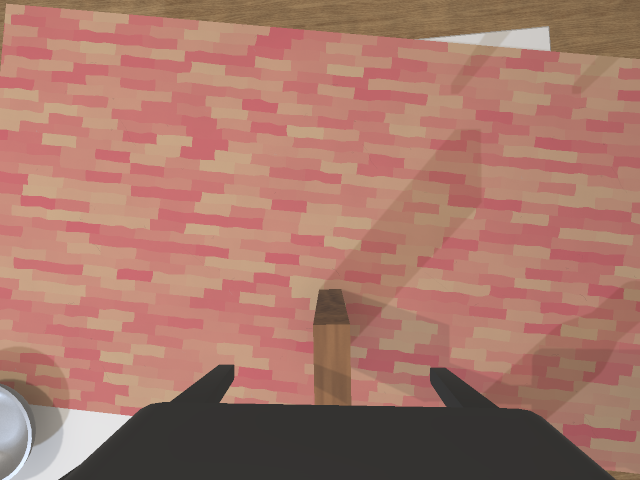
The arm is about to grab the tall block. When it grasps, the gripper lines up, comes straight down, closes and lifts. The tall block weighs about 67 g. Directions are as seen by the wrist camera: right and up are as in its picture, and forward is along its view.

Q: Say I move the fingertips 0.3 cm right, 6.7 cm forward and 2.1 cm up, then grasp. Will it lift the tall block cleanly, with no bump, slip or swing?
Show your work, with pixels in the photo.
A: Open fingertips: (267, 293) and (399, 295)
Their height above the table: 7.8 cm
Way in: clear.
Between the pads: nothing. They close 0.6 cm to the side of it.
Answer: No.

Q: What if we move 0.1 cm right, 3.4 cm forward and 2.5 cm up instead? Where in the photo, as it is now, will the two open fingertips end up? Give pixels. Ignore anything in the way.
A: (253, 296) and (409, 298)

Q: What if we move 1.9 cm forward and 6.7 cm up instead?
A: (244, 210) and (416, 210)
